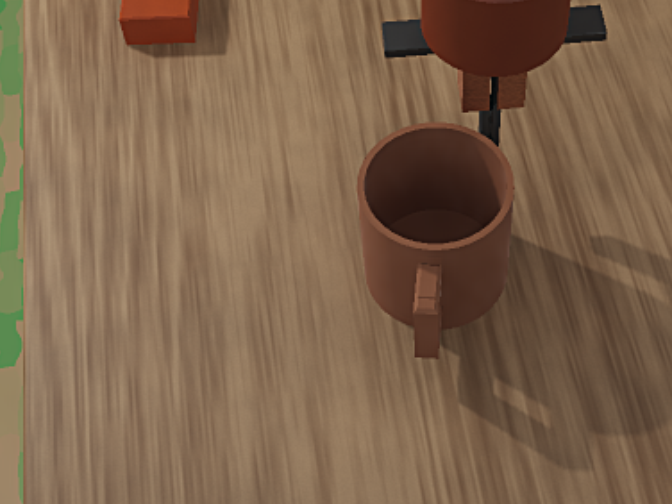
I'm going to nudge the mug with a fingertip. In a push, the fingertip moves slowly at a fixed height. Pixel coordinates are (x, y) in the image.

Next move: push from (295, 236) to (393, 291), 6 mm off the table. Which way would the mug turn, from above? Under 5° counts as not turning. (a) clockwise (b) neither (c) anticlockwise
c

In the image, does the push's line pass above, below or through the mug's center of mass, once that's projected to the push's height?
Below it

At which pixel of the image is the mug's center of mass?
(435, 243)

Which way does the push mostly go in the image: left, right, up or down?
right
